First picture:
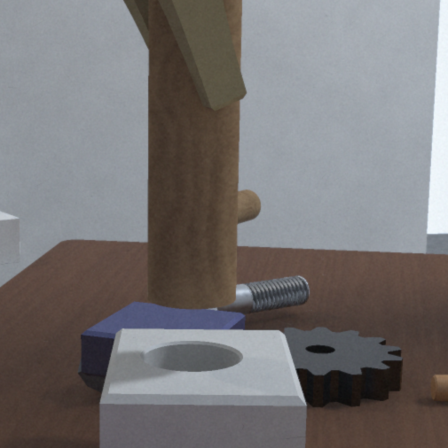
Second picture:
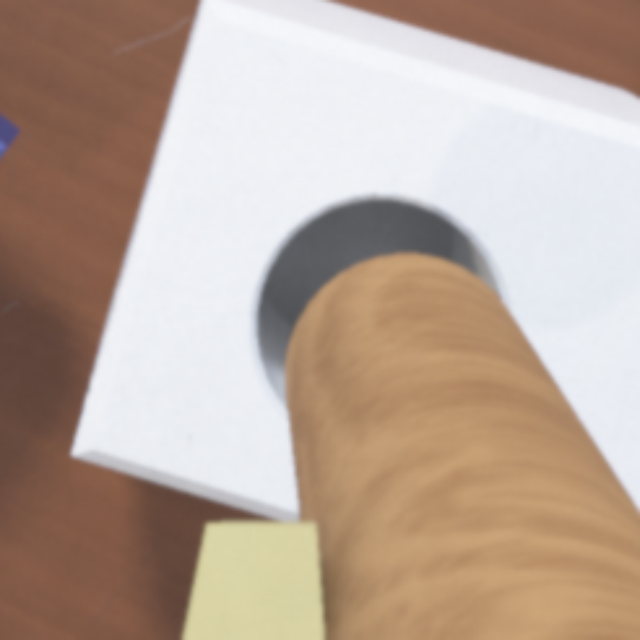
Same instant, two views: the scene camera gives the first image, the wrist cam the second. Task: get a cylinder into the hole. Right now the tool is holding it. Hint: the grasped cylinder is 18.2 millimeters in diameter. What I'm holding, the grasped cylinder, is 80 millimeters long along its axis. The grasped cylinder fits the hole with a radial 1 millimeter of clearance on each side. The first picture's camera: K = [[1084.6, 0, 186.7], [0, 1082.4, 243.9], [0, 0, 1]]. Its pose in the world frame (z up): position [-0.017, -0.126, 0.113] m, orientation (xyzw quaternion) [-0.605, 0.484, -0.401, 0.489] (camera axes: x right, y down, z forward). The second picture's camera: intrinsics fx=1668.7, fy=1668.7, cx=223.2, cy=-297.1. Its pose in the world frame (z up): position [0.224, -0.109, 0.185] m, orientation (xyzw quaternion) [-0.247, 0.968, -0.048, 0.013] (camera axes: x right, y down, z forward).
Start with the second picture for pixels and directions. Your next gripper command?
It's lined up and straight, so push it straight in.
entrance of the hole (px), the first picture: (191, 355)
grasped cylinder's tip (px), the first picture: (191, 297)
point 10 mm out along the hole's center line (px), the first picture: (192, 309)
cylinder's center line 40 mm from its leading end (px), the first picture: (194, 102)
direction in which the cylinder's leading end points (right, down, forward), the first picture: [-0.01, 0.98, 0.20]
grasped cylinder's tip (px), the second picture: (407, 380)
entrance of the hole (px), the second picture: (381, 328)
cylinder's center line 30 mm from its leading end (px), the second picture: (467, 545)
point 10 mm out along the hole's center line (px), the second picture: (394, 365)
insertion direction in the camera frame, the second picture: [0.00, 0.10, 1.00]
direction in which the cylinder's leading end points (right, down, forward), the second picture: [0.00, 0.10, 1.00]
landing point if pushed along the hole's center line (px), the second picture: (390, 333)
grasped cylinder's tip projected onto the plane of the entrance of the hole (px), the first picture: (190, 356)

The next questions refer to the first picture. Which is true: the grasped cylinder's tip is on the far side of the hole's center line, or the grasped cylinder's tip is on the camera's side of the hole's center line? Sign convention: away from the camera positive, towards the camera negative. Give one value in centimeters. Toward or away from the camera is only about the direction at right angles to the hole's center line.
-0.1

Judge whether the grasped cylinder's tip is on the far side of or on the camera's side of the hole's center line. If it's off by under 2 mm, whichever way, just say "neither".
neither
